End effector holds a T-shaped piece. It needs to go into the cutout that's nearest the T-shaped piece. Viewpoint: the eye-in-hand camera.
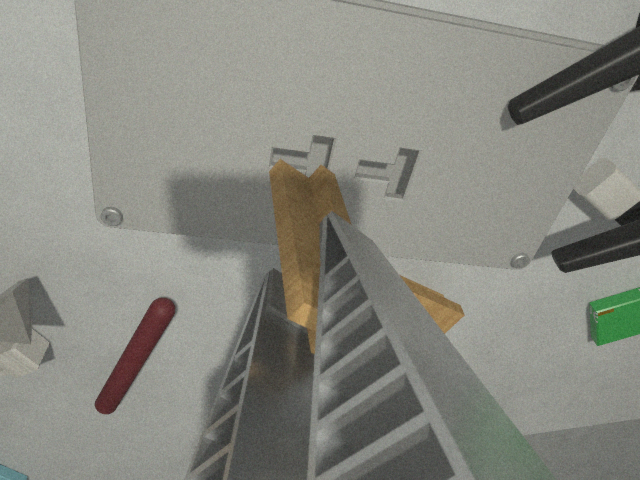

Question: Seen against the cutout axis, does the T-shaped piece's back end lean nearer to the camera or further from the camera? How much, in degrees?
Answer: 1.3 degrees further
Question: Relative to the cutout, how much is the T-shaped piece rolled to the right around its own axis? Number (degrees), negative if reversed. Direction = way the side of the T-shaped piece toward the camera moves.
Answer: 29.8
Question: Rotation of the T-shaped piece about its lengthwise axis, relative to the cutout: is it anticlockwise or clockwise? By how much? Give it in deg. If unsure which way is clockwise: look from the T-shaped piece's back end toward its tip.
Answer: 29.8 degrees clockwise
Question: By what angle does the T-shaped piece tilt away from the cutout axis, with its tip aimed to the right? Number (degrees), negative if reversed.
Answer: -3.9
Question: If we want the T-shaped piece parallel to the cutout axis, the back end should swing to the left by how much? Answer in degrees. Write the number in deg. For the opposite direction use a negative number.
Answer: 3.9
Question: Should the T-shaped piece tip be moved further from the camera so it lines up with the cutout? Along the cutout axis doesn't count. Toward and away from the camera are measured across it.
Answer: No
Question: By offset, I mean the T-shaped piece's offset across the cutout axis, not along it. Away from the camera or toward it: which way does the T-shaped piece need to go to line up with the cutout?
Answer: toward
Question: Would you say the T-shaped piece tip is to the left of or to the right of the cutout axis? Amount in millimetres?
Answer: 1.8 mm left
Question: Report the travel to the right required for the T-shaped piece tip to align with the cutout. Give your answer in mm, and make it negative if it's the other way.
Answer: 1.8
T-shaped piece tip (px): (296, 179)
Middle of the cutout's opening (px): (300, 161)
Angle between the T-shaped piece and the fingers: 8.0 degrees
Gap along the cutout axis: 1.0 mm
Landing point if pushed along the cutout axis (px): (296, 177)
